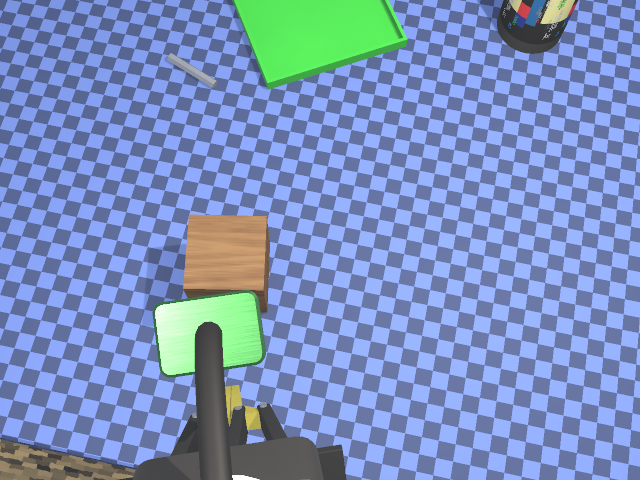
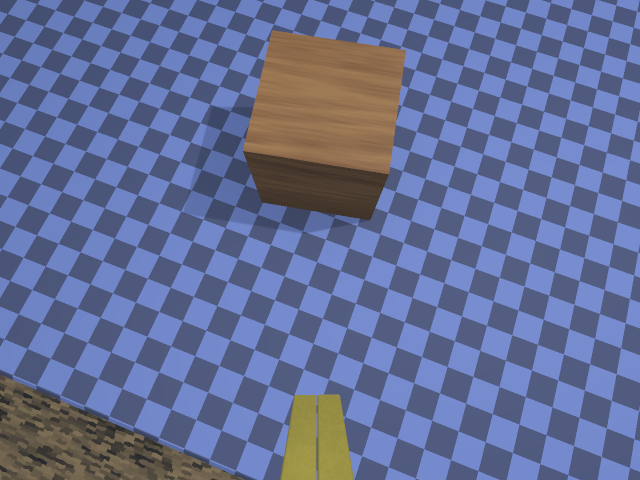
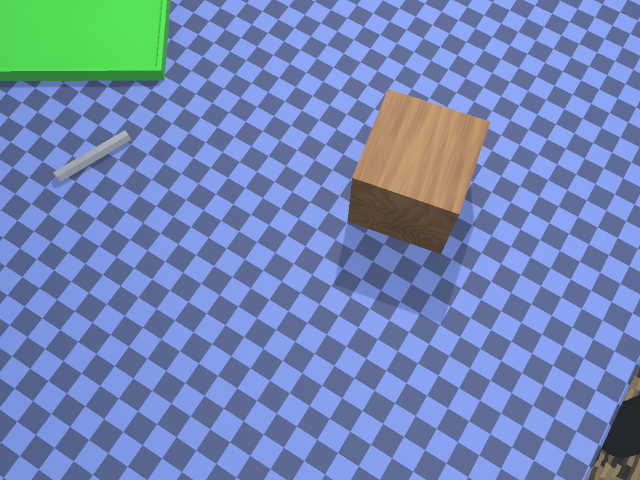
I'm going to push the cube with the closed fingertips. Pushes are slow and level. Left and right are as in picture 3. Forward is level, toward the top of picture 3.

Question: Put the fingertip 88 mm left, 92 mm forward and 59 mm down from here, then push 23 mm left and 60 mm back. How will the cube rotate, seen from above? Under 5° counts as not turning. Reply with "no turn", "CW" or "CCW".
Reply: no turn
